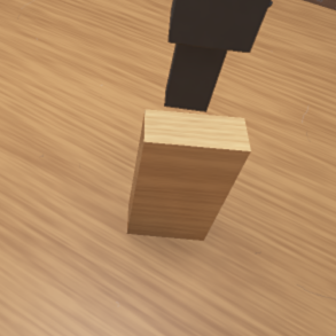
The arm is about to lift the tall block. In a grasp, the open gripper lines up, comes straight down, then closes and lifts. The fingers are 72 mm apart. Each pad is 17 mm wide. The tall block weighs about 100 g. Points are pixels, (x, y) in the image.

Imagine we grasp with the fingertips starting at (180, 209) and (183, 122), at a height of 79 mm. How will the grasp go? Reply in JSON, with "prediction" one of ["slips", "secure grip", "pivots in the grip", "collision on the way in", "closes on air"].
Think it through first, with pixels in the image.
Way in: clear.
The fingers overlap it by 28 mm from their tips.
Width at the pads: 27 mm
Once gripped, the pads press on it head-on.
Weight: about 100 g
Center of mass: (178, 183), 2 mm horizontally from the middle of where it's gripped
The pads can hold that.
Answer: {"prediction": "secure grip"}
